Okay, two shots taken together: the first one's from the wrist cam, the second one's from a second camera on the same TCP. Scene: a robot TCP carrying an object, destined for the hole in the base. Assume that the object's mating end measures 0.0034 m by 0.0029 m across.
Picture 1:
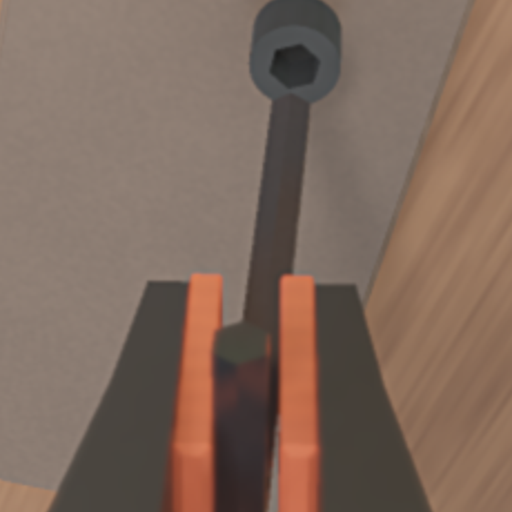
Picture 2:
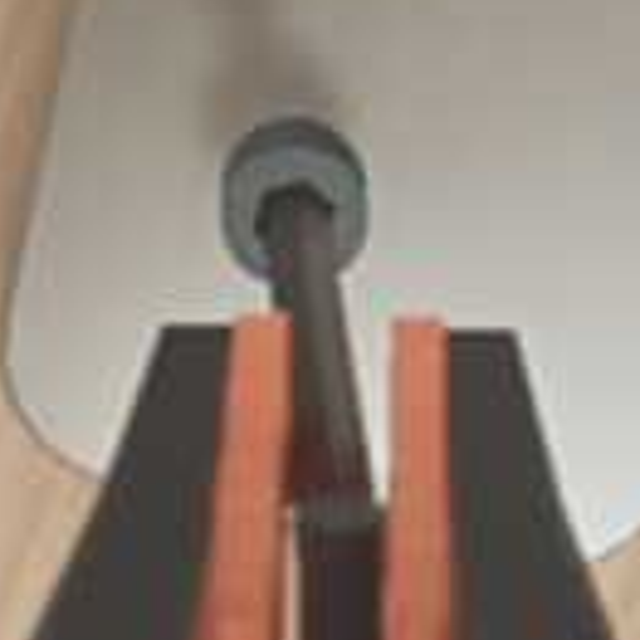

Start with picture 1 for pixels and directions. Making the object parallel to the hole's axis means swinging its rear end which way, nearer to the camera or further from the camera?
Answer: Nearer
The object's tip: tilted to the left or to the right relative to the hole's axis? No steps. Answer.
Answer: Right
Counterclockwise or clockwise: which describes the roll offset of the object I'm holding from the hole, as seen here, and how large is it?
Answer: Counterclockwise, 13°.
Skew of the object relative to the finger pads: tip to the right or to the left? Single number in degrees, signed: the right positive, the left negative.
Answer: 4
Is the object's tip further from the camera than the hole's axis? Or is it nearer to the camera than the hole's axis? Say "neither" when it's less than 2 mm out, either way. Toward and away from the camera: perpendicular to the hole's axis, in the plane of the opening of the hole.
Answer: neither
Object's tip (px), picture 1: [291, 109]
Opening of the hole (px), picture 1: [294, 66]
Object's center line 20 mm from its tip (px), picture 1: [269, 285]
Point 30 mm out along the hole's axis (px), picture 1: [277, 312]
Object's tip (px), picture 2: [296, 233]
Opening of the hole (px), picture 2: [294, 219]
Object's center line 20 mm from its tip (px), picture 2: [314, 366]
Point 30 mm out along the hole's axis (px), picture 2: [297, 465]
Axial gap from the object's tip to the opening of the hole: 4.8 mm
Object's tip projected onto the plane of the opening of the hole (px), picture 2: [296, 201]
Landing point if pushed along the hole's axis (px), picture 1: [293, 76]
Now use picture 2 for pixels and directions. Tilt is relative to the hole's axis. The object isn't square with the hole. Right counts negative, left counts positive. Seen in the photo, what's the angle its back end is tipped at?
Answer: -2°
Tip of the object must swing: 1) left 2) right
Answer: 2
